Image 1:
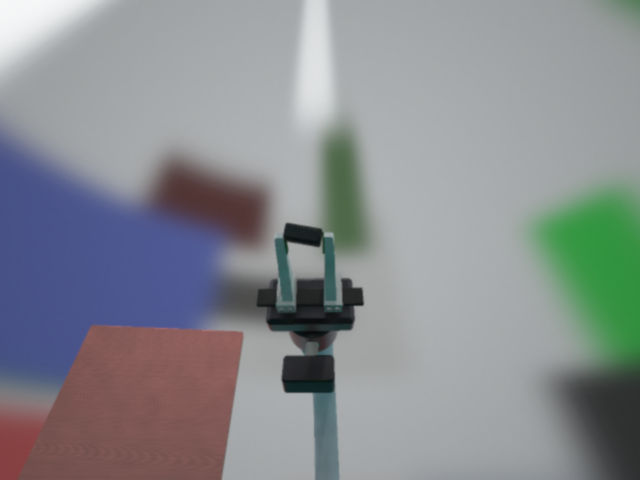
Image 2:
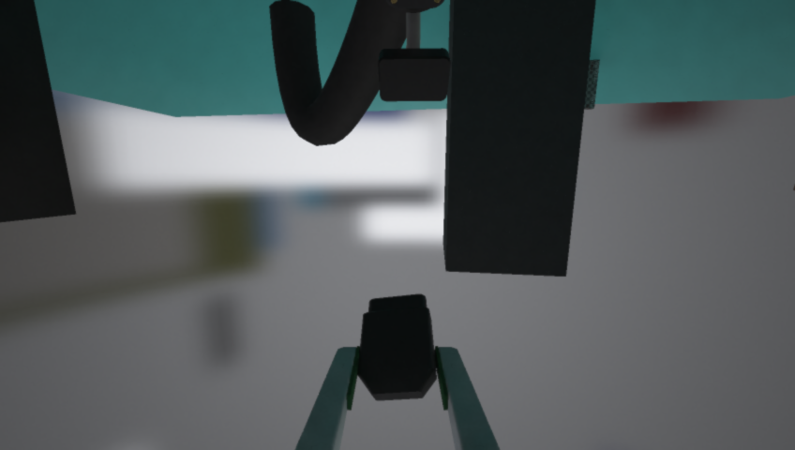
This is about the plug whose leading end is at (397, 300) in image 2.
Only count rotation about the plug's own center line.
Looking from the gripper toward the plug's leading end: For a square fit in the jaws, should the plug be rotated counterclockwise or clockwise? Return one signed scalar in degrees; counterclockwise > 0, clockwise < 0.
-11
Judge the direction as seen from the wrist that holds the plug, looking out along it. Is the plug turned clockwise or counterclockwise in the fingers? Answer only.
counterclockwise
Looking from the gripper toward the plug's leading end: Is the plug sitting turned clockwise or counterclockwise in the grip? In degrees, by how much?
counterclockwise, 11°
